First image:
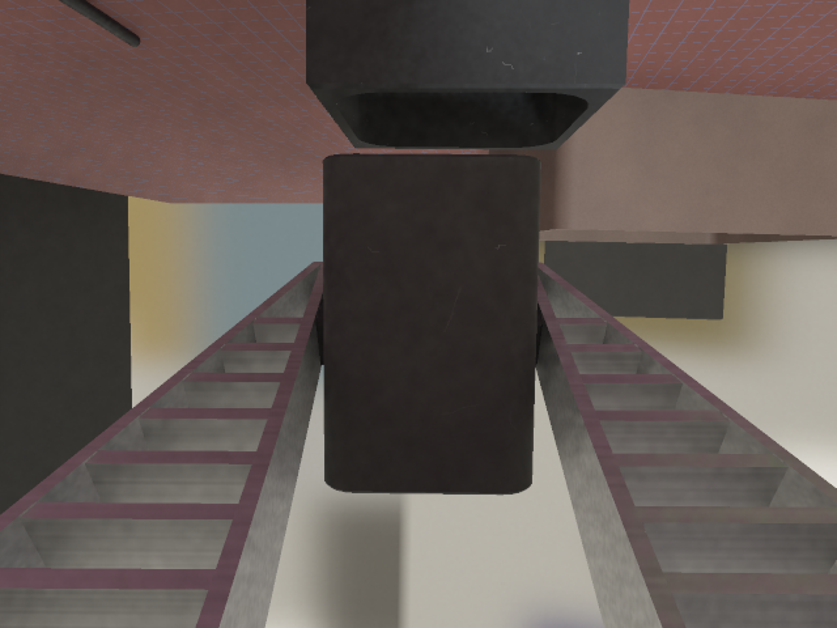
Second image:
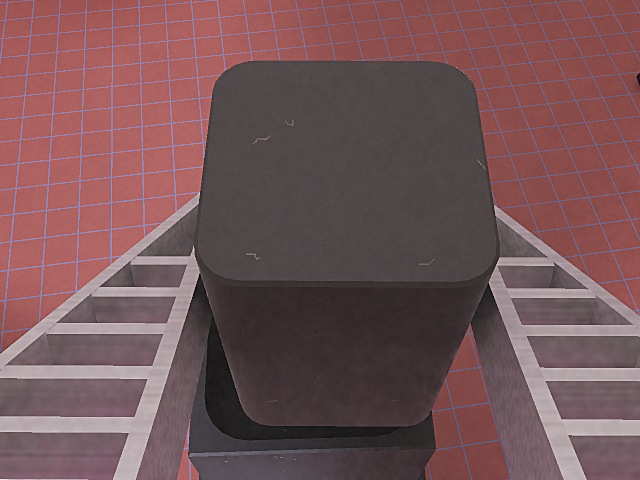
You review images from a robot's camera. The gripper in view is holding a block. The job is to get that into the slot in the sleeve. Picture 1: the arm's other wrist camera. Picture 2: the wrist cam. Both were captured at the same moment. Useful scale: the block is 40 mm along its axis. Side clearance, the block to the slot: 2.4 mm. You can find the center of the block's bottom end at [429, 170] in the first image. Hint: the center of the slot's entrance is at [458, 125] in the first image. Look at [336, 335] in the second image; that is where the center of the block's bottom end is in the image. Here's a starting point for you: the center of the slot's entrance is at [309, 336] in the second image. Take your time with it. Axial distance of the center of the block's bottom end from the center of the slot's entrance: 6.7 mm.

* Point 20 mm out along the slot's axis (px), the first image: [455, 267]
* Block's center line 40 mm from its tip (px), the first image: [426, 454]
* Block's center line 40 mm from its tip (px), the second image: [345, 160]
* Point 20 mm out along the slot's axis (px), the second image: [308, 274]
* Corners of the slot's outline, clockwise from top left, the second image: [212, 251], [400, 246], [421, 434], [202, 441]
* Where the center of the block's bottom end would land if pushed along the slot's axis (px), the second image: [335, 352]
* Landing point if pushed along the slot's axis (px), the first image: [430, 120]

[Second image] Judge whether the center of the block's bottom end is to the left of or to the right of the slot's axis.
Right

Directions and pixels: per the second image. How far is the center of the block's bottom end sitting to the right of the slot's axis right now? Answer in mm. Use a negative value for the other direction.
4.0

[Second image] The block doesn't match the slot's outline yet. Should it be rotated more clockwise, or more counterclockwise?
It should be rotated more counterclockwise.

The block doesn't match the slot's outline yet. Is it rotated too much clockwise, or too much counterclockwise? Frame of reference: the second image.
It's rotated too much clockwise.

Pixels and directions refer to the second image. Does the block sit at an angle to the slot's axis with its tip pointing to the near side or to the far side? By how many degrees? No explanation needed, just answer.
Near side, 0.7°

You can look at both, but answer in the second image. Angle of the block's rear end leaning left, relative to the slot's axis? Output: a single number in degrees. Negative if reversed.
0.5

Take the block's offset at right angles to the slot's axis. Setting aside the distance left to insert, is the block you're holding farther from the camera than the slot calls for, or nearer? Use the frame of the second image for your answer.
Nearer

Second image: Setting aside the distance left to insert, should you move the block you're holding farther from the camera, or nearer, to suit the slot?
Farther

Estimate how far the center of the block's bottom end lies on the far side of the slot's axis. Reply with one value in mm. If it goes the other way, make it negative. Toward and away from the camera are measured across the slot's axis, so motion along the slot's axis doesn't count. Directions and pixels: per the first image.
-2.8

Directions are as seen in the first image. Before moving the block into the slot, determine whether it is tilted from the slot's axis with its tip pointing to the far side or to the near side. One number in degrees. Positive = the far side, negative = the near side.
-0.7
